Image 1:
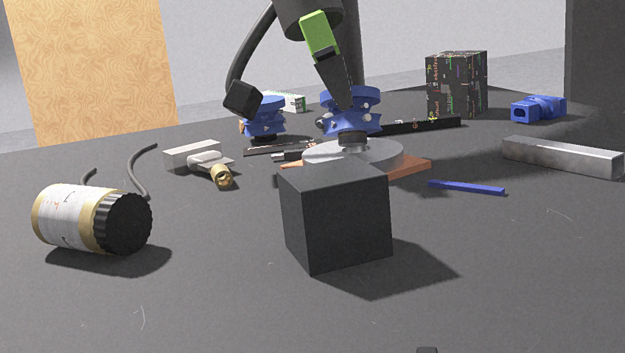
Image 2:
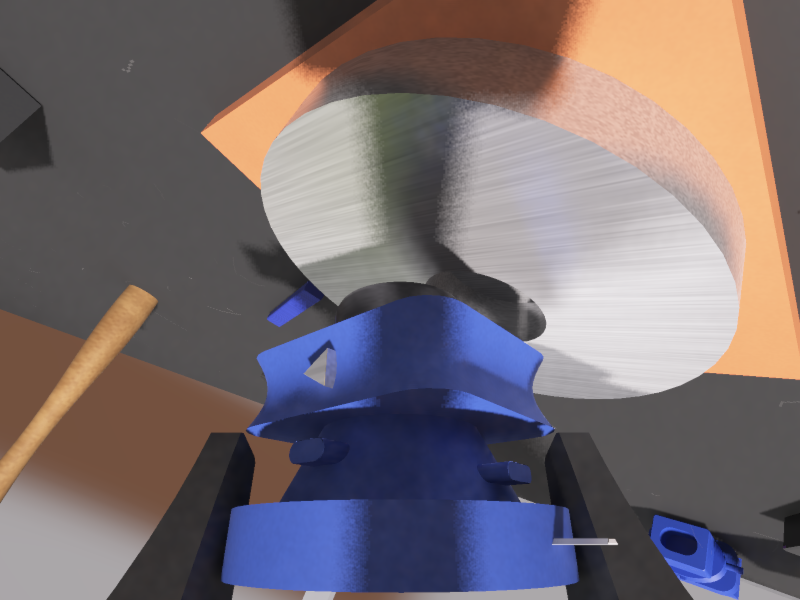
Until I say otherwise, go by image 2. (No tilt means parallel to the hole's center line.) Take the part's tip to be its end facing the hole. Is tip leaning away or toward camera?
away
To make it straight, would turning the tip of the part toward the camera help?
Yes
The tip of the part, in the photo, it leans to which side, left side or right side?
left
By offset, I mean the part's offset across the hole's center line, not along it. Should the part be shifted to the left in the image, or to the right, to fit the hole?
It should be shifted to the right.
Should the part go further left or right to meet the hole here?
right
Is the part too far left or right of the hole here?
left
